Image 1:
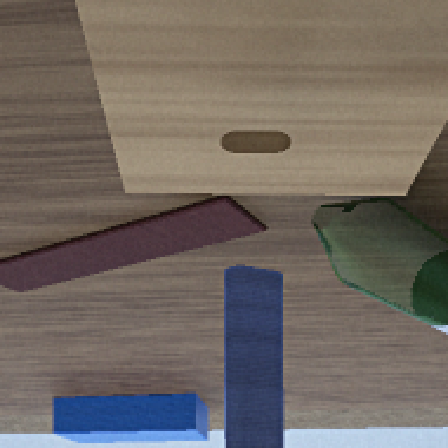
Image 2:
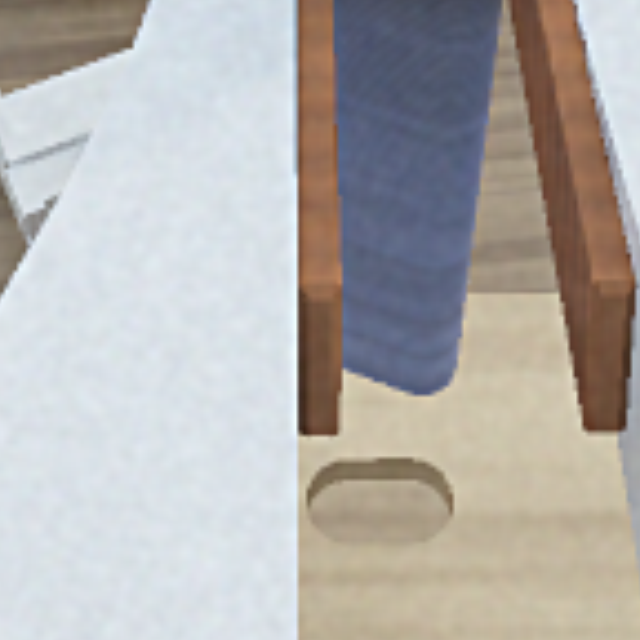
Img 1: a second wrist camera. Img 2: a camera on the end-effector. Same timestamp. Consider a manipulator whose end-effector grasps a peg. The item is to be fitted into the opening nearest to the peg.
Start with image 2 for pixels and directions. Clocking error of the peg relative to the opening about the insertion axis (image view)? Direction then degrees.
CW 22 deg
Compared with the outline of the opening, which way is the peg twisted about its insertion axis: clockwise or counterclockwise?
It's twisted clockwise.
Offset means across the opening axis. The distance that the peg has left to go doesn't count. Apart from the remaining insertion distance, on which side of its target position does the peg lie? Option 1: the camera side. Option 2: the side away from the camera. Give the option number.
2
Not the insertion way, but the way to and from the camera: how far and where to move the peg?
2.6 mm closer to the camera
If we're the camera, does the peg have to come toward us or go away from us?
toward us
